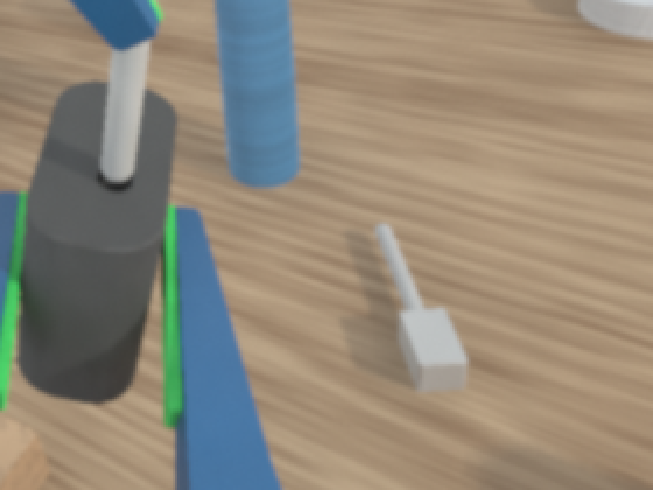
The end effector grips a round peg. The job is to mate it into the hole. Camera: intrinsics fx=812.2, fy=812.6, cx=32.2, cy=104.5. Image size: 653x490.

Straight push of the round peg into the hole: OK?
Yes. It's lined up and straight, so push it straight in.

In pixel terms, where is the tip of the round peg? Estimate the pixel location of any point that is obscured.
x=116, y=177

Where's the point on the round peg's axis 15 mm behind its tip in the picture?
x=126, y=85

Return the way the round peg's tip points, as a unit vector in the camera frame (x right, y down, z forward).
[-0.02, 0.81, 0.59]

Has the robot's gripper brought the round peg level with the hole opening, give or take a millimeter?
yes

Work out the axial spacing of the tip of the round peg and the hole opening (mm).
0 mm

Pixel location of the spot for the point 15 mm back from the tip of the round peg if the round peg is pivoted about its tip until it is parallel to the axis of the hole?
x=129, y=86

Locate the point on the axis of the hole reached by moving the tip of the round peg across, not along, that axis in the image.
x=115, y=177

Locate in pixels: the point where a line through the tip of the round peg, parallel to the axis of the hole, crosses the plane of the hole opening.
x=116, y=178

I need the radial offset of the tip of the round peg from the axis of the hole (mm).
0 mm
